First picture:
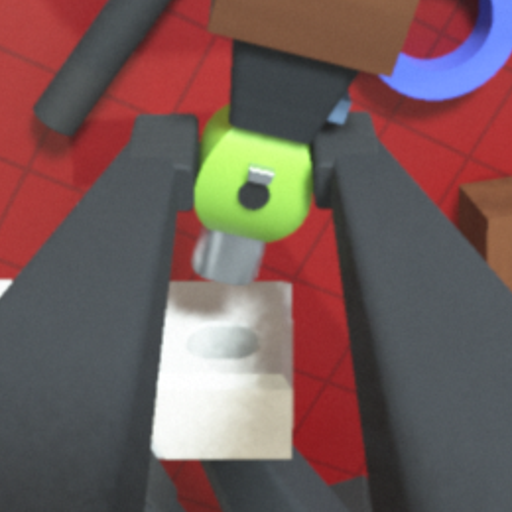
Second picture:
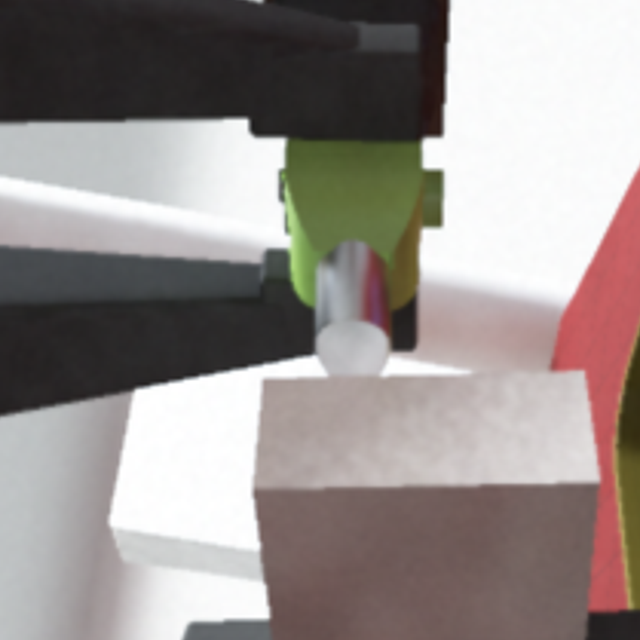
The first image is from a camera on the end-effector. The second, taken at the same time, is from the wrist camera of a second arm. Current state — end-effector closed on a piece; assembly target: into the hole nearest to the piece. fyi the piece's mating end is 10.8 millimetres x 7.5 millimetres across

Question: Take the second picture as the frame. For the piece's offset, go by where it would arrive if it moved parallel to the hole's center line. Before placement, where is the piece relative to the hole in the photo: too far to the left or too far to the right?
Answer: It's too far to the left.
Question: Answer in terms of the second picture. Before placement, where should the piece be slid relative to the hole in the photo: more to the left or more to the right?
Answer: It should be slid more to the right.
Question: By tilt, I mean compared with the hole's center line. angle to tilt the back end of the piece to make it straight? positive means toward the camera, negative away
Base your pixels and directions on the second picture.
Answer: -16°
